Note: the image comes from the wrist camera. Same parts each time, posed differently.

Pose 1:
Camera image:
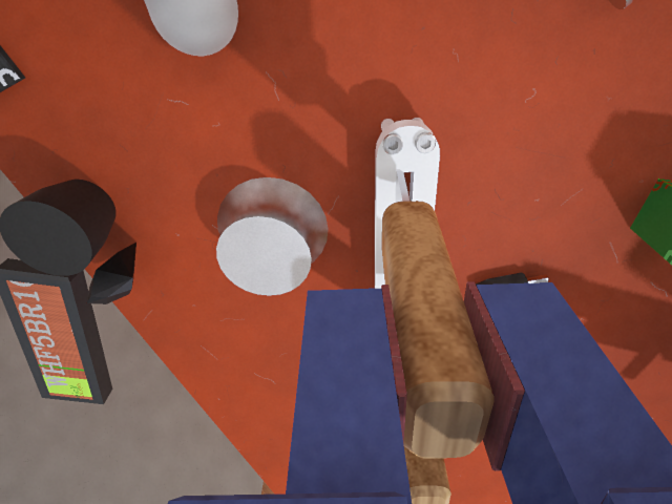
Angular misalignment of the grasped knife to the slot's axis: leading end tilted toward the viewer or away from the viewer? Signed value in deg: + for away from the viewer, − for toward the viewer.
-1
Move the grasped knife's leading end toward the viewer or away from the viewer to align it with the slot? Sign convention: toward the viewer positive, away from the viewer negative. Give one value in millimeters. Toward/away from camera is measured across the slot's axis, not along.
-6
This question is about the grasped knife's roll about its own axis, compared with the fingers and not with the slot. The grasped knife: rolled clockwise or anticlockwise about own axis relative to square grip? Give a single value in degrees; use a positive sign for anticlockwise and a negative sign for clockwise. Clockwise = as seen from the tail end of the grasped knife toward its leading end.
0
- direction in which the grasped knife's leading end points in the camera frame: [0.04, -0.58, 0.81]

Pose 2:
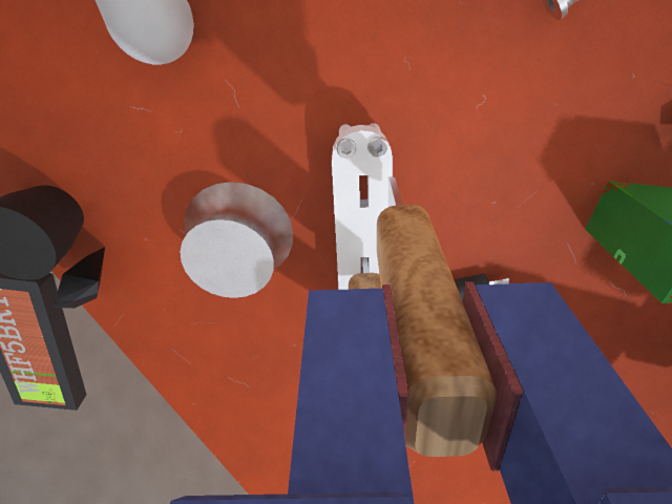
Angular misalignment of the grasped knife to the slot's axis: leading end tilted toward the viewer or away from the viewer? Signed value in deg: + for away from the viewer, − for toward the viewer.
0
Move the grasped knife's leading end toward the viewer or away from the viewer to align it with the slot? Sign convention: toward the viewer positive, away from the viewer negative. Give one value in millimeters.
-3
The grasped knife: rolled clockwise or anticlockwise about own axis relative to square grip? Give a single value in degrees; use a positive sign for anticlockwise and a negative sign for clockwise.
0
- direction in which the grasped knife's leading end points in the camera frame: [0.01, -0.55, 0.83]

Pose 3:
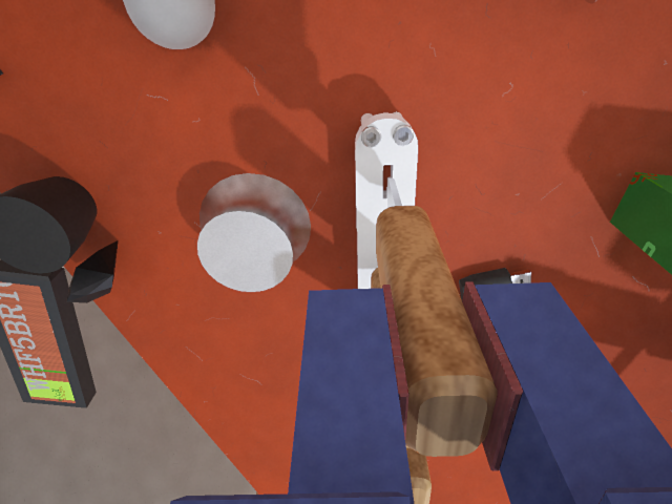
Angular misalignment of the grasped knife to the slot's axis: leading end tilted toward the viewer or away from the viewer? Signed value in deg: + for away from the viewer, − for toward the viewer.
0
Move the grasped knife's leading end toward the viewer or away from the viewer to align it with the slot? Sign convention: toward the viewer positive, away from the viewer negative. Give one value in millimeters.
0
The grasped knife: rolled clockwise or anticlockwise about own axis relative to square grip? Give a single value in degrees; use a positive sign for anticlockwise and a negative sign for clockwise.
0
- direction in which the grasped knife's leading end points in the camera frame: [0.01, -0.55, 0.84]

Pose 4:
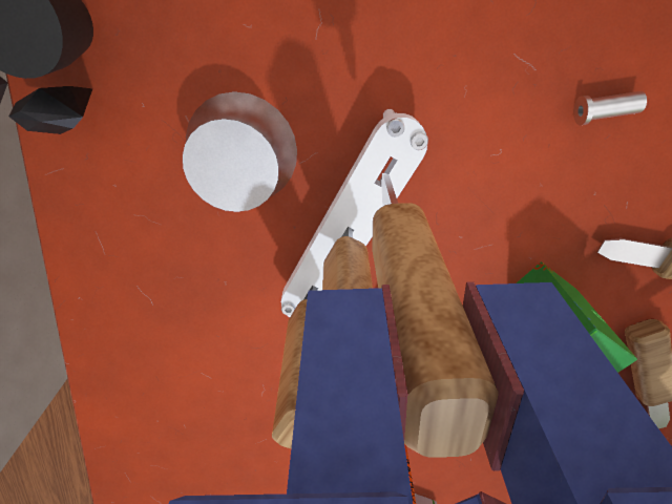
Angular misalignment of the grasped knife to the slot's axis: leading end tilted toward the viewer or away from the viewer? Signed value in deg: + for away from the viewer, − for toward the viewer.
-3
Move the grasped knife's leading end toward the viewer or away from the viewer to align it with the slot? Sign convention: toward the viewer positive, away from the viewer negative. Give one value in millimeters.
-5
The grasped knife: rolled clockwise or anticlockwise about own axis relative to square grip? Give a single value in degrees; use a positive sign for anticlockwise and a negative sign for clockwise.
0
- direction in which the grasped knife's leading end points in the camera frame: [-0.02, -0.56, 0.83]
